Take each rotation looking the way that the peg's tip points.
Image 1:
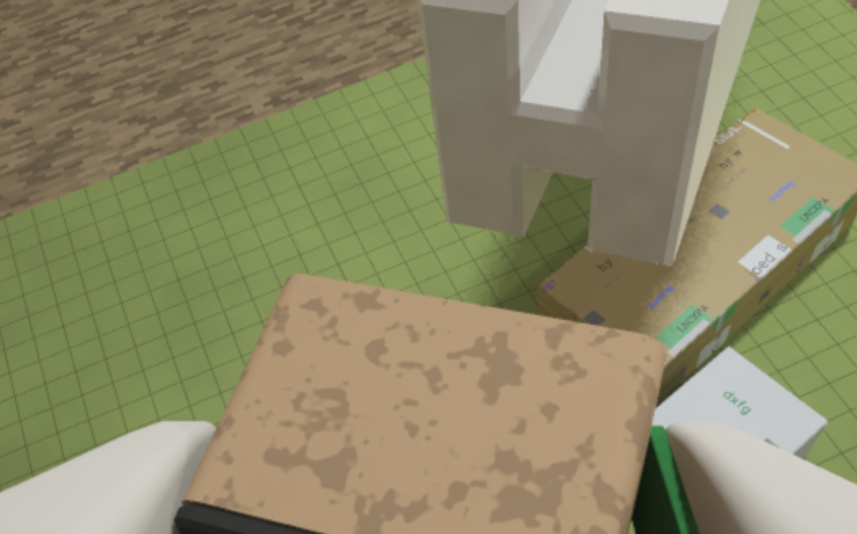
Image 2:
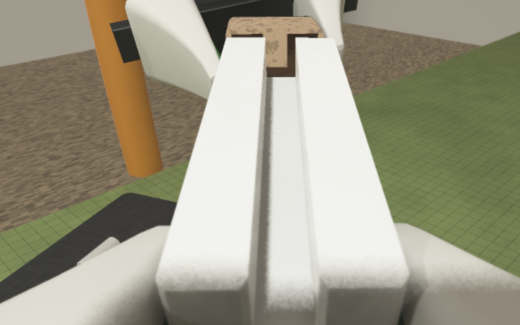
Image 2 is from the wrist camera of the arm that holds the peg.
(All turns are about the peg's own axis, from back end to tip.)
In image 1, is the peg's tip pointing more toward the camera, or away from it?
toward
